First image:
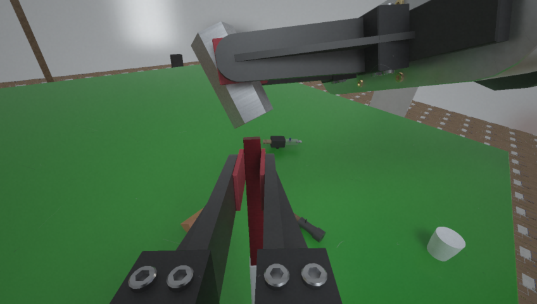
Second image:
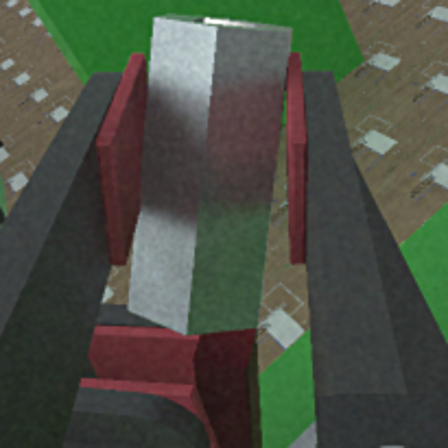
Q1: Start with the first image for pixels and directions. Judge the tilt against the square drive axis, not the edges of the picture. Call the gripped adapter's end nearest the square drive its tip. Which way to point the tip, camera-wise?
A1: Away from the camera.

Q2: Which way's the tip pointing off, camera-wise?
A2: Toward the camera.

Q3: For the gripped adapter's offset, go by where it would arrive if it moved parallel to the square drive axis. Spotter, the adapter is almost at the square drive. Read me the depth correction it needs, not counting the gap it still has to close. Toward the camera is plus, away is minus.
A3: -3.6 mm

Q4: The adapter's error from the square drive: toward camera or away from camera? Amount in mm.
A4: Toward camera, 3.6 mm.

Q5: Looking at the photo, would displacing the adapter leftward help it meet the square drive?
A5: Yes

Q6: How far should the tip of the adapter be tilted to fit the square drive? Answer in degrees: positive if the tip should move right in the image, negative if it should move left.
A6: -24°

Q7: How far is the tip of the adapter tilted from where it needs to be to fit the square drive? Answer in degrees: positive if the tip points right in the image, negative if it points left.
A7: +24°
